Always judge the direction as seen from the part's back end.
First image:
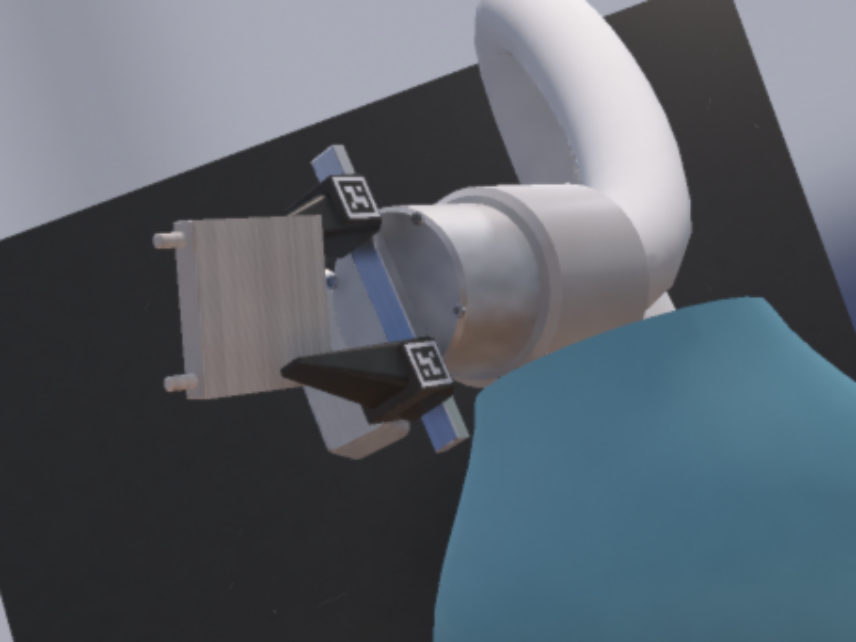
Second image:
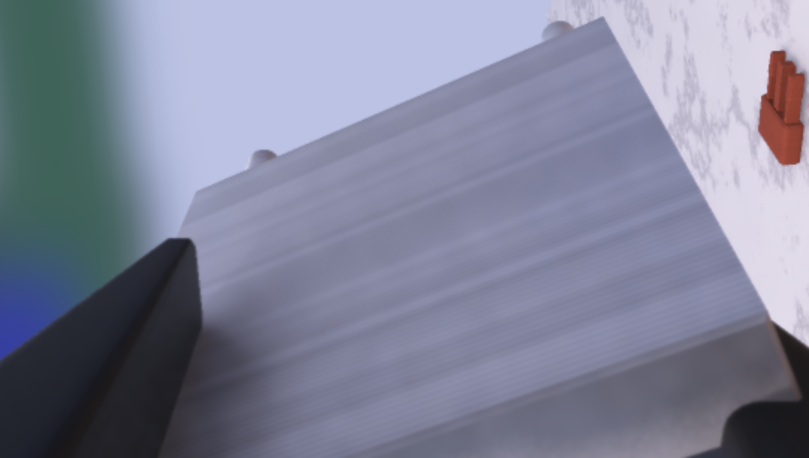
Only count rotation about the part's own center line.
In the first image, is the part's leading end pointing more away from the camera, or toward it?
toward
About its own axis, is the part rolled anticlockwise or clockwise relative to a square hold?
anticlockwise
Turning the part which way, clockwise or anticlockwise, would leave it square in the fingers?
clockwise
